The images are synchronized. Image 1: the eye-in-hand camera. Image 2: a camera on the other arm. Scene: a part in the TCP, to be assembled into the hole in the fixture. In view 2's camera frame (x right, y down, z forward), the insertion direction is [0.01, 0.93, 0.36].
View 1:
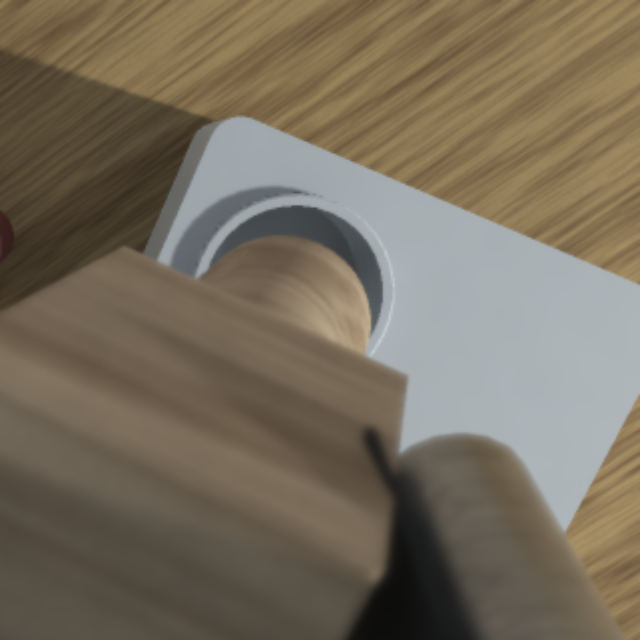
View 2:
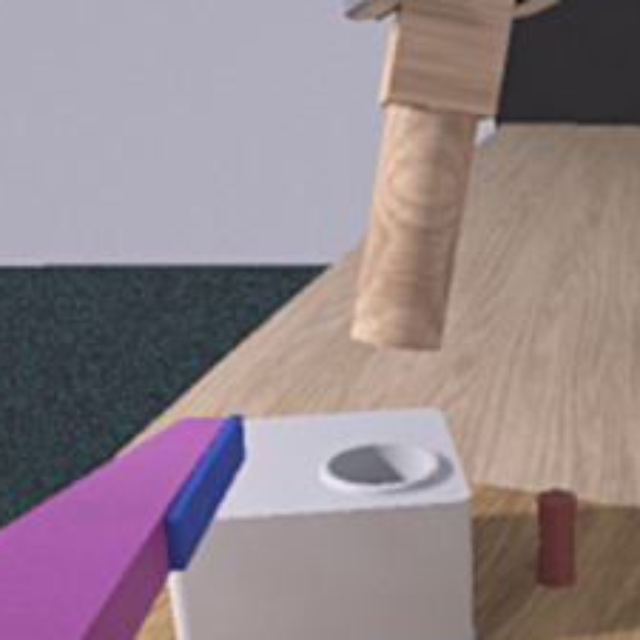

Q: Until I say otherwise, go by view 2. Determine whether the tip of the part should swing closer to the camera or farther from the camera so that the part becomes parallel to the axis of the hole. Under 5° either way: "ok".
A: farther

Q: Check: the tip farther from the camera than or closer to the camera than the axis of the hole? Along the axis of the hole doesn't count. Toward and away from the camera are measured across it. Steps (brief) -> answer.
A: Tip at [395, 342], hole at [380, 463]
Gap along the axis ≈ 36.6 mm
Pushed straight in, it lands at [400, 458]
Its miss has a component of 4.1 px farther from the camera
Scale that way ≈ 1.28 px/mm
Offset = 4.1 / 1.28 = 3.2 mm
Answer: farther

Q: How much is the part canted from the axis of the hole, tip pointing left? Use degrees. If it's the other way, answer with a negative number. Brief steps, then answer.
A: Tip at [395, 342]
50 mm back along its center line: [423, 172]
If it were straight, that would be at [390, 171]
The difference has a component of 33.6 px right
At about 3.52 px/mm, that's 33.6 / 3.52 = 9.5 mm
Its back end leans asin(9.5 / 50) = 11° that way, so its tip points left
Answer: 11

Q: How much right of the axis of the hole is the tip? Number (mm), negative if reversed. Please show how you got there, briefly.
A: Tip at [395, 342], hole at [380, 463]
Gap along the axis ≈ 36.6 mm
Pushed straight in, it lands at [400, 458]
Its miss has a component of 20.3 px right
Scale that way ≈ 3.31 px/mm
Offset = 20.3 / 3.31 = 6.1 mm
Answer: 6.1

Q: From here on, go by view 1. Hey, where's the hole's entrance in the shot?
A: [292, 296]

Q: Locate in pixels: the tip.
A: [280, 323]

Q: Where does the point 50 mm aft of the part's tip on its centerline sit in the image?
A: [228, 401]

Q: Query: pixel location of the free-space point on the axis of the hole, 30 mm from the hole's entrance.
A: [319, 317]

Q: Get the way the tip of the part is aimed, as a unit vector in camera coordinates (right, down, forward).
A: [0.29, -0.26, 0.92]

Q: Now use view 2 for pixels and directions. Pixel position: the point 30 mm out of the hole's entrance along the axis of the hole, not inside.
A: [375, 368]

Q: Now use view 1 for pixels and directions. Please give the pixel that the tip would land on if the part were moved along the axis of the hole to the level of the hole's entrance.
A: [253, 296]
